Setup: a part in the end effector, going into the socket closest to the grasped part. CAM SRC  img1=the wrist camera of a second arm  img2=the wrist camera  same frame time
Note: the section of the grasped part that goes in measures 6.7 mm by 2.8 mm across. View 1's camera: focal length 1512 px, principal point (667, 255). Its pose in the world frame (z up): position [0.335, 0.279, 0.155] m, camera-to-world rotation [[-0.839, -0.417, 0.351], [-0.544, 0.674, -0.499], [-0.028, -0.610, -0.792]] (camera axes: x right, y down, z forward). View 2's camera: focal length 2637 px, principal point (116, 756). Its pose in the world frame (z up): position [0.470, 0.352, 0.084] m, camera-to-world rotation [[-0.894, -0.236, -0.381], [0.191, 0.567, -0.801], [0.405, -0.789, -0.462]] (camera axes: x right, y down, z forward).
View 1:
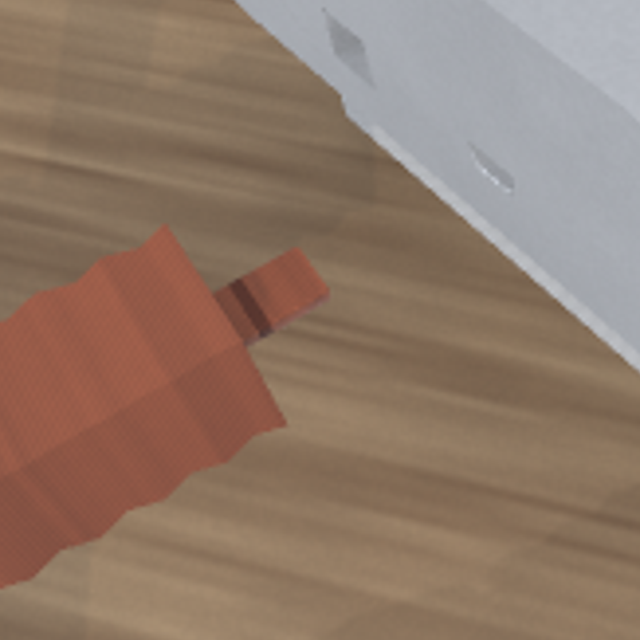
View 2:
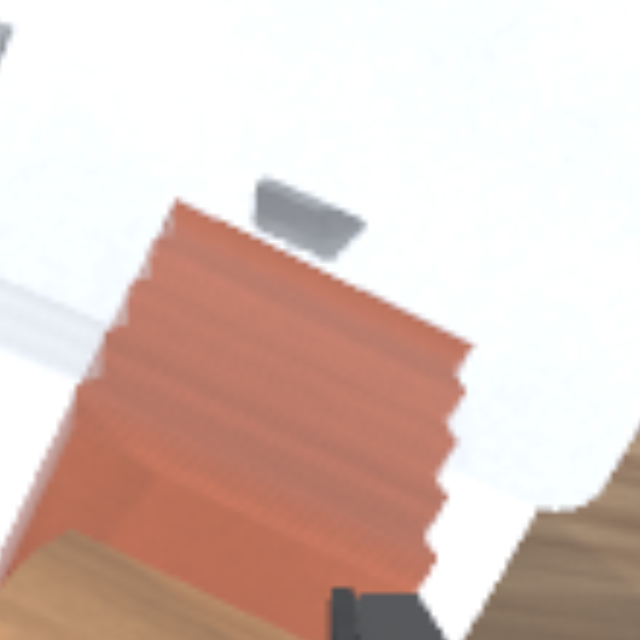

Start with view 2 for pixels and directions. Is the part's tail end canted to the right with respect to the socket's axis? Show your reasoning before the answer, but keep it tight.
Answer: Tip at (283, 334)
30 mm back along its center line: (202, 564)
If it were straight, that would be at (307, 578)
The difference has a component of 102.6 px to the left
At about 22.68 px/mm, that's 102.6 / 22.68 = 4.5 mm
Its tail end leans asin(4.5 / 30) = 9° that way, so its tip points to the right
So: no
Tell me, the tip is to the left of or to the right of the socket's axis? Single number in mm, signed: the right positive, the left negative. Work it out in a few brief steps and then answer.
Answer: Tip at (283, 334), socket at (303, 222)
Gap along the axis ≈ 20.3 mm
Pushed straight in, it lands at (272, 214)
Its miss has a component of 30.0 px to the left
Scale that way ≈ 16.54 px/mm
Offset = 30.0 / 16.54 = 1.8 mm
So: -1.8
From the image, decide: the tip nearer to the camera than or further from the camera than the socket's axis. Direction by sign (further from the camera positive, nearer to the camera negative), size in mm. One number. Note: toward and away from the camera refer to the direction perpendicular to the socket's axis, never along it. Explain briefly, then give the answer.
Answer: View 2: tip at (283, 334), socket at (303, 222)
View 1: tip at (316, 274), socket at (492, 169)
Let g be the gap along the axis, d the offset away from view 2's camera, and s the offset to the right in view 2
s ≈ -1.8 mm
In view 2 it looks 5.7 mm out along the axis: 0.32 g + 0.95 d + 0.02 s = 5.7
In view 1 it looks 19.5 mm out along the axis: 0.94 g + 0.13 d - 0.33 s = 19.5
Solving: g = 20.2 mm, d = -0.8 mm
So: -0.8
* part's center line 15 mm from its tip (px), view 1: (174, 356)
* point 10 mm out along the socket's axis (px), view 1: (413, 224)
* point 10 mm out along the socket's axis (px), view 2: (310, 278)
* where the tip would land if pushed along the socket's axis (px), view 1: (480, 161)
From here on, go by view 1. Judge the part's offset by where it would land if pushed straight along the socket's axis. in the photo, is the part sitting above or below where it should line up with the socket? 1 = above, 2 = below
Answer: 1
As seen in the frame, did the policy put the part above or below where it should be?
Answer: Above
